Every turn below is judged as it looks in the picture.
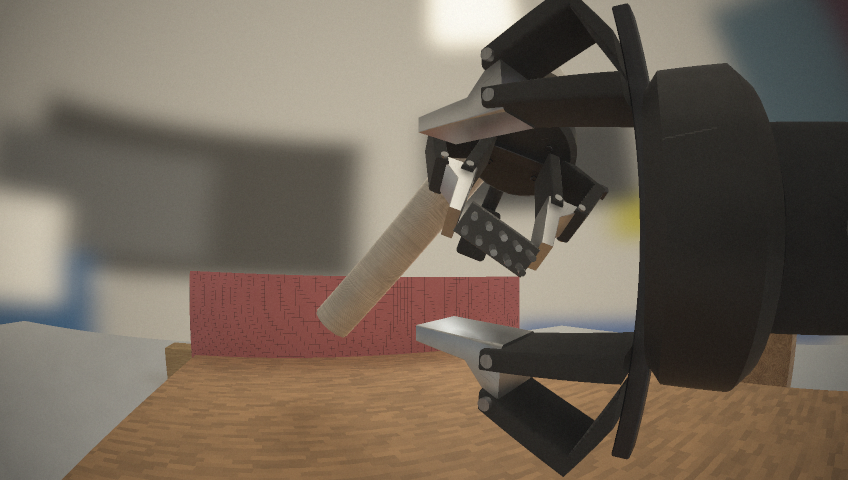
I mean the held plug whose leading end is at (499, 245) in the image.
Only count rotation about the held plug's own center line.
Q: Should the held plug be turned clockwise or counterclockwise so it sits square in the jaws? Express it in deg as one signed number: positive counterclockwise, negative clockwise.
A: +14.1
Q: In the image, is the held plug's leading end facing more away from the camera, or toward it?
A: Toward
